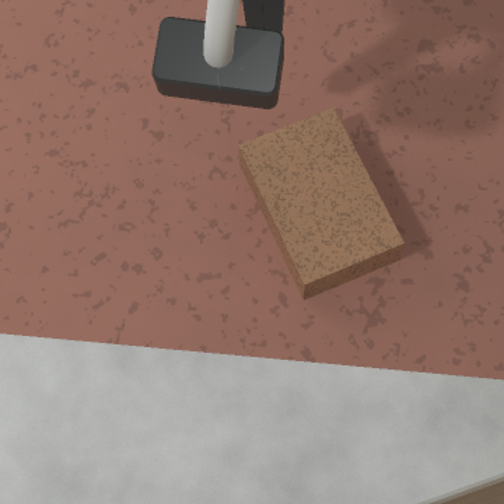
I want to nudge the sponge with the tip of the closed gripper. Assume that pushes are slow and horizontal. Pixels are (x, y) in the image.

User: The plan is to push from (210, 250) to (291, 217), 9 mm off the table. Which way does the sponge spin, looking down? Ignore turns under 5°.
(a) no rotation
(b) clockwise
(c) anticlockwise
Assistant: a
